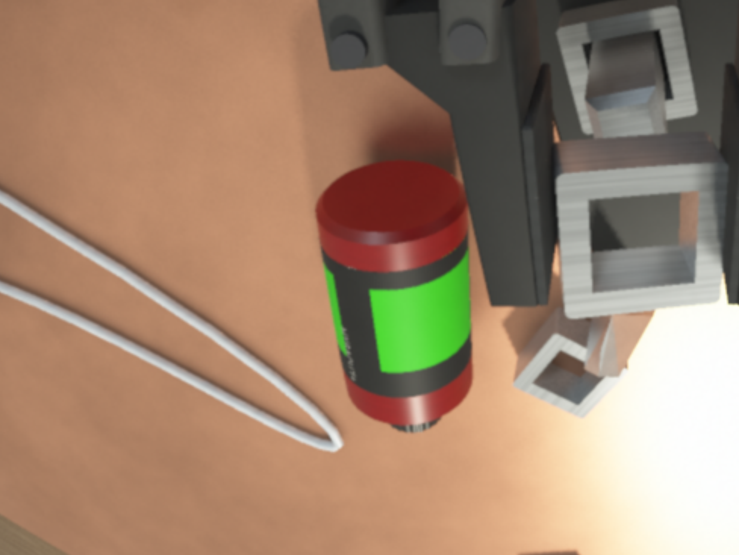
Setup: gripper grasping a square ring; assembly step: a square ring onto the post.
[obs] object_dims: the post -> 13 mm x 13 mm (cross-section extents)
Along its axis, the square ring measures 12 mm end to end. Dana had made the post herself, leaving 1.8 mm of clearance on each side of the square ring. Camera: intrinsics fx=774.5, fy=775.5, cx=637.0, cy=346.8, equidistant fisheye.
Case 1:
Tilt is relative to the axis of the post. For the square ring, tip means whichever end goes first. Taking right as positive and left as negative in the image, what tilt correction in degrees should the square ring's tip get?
9°

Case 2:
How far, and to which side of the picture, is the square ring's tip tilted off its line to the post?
9° to the left

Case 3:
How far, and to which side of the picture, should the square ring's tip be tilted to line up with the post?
9° to the right

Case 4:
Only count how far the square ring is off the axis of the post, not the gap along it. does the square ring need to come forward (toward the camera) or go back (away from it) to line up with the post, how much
forward, 6.0 mm

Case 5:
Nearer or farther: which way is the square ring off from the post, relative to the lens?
Farther

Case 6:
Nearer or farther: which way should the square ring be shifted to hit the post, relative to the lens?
Nearer

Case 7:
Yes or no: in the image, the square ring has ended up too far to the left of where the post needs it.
No

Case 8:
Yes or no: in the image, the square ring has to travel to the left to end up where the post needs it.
Yes

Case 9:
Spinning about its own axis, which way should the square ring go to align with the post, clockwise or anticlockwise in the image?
It should go anticlockwise.

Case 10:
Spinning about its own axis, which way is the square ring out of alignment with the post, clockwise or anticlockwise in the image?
It's out clockwise.

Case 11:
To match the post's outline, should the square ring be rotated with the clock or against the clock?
against

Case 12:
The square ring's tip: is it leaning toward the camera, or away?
away
